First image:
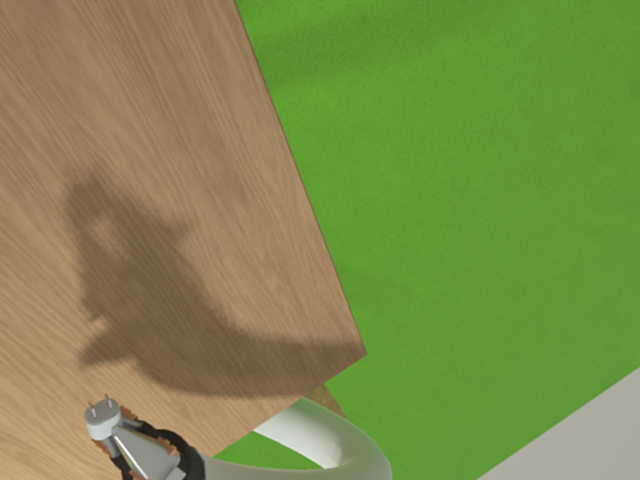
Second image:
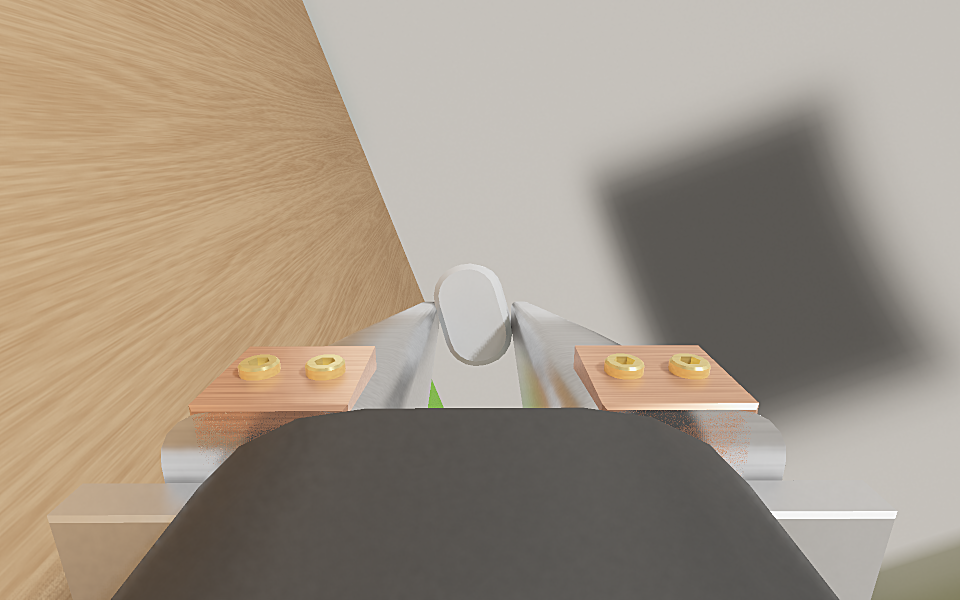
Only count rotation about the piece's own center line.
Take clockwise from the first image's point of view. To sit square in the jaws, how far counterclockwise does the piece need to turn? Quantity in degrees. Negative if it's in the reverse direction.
+16

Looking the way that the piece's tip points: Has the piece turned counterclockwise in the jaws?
yes

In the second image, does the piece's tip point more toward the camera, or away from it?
away
